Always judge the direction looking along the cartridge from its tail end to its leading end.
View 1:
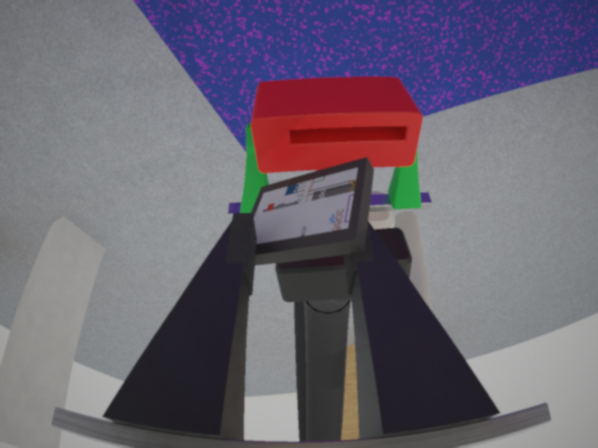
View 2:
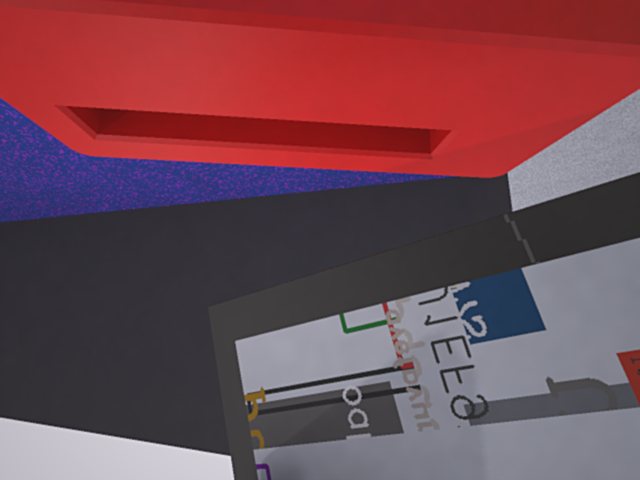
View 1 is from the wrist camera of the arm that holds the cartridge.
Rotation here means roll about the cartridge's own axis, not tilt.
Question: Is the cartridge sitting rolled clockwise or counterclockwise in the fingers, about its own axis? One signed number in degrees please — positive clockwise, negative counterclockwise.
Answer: -31
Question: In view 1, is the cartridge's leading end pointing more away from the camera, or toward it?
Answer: away
